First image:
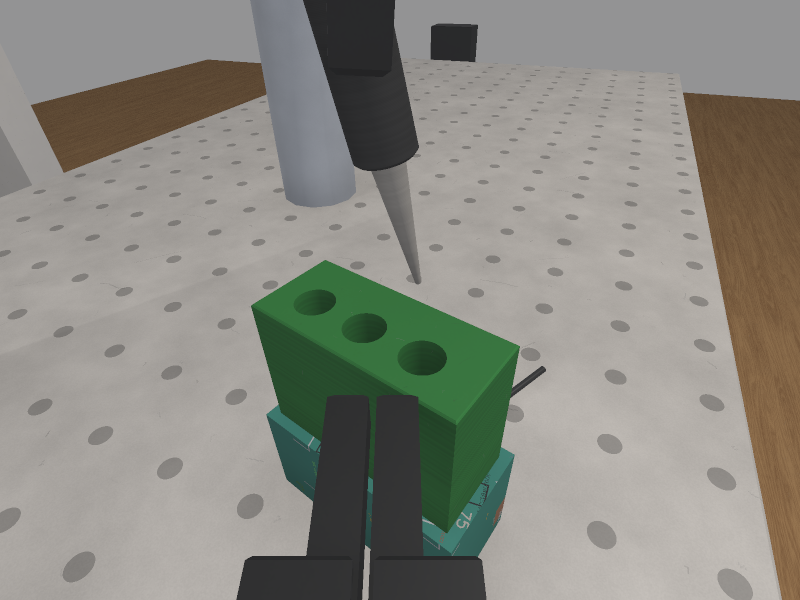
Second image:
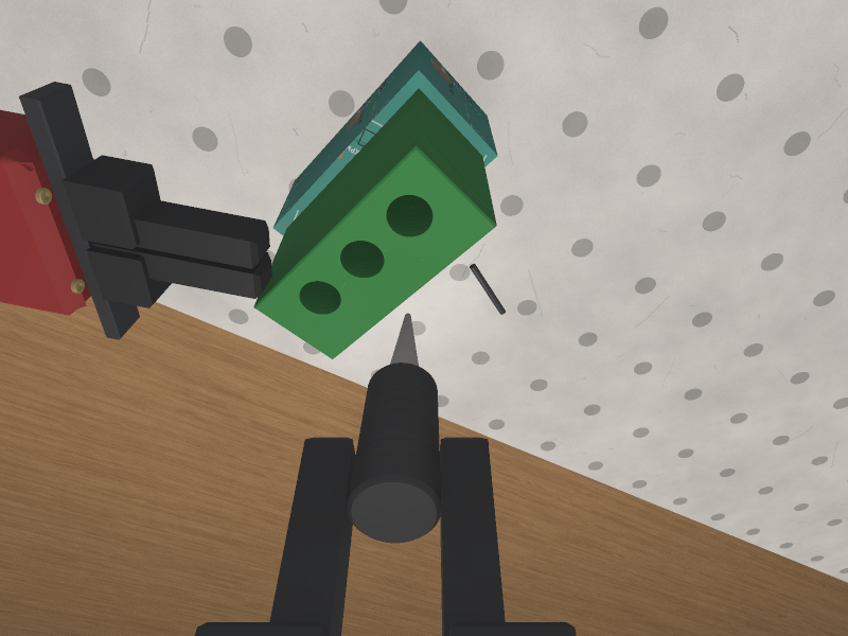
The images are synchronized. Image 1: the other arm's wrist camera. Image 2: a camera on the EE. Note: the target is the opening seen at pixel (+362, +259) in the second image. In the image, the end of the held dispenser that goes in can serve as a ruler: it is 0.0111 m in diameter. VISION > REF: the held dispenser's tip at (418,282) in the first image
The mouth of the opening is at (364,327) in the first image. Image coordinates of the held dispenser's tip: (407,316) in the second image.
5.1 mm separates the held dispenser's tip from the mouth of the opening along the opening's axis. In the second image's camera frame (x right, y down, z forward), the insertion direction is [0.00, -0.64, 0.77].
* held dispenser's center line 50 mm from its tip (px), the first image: (382,143)
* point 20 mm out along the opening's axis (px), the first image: (359,276)
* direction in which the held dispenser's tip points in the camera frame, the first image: [0.22, 0.76, 0.61]
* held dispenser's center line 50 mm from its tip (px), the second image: (402,399)
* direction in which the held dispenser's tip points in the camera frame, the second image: [0.00, -0.47, 0.88]
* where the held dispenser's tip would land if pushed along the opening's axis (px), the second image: (408,307)
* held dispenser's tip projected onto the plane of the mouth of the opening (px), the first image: (418,294)

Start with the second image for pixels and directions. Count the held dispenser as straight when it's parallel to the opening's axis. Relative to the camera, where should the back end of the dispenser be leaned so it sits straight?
Away from the camera

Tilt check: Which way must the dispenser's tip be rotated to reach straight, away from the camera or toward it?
The tip must be rotated 12° toward the camera.

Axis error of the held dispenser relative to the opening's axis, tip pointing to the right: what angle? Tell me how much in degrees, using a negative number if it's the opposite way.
1

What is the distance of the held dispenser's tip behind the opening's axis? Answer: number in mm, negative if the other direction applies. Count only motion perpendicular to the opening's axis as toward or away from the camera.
18.0

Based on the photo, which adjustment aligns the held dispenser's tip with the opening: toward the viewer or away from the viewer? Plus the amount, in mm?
toward, 18.0 mm
